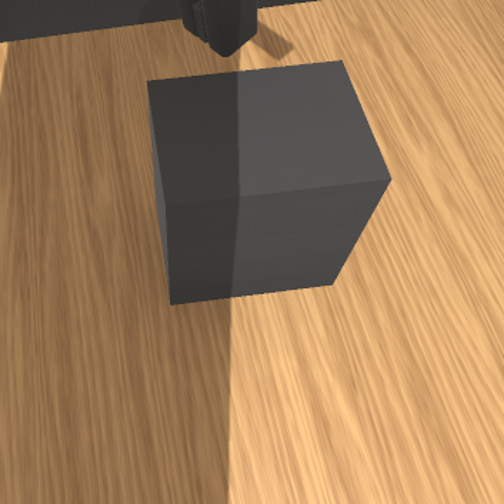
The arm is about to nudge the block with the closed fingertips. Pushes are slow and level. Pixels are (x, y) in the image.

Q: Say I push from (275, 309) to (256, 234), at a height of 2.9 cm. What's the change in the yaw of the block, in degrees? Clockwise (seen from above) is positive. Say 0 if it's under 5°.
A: 0
